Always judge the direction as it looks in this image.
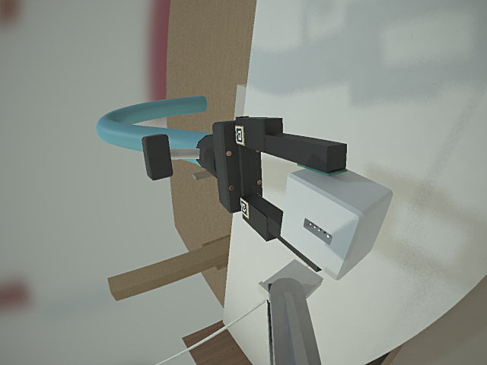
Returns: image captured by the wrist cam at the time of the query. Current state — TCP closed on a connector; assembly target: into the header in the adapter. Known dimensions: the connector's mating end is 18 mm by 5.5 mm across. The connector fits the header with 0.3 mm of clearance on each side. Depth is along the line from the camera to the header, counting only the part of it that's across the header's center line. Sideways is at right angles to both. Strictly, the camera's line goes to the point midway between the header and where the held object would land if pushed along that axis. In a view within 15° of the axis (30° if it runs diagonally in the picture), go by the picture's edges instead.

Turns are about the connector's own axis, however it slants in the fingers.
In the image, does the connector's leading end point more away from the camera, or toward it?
Away
